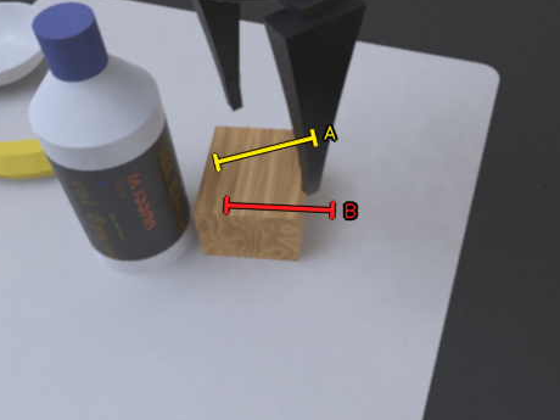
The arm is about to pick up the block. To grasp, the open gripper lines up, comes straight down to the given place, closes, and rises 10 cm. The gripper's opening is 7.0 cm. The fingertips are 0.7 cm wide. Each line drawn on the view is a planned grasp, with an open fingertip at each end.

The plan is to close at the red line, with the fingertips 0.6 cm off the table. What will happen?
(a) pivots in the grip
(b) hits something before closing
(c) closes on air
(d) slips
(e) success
b
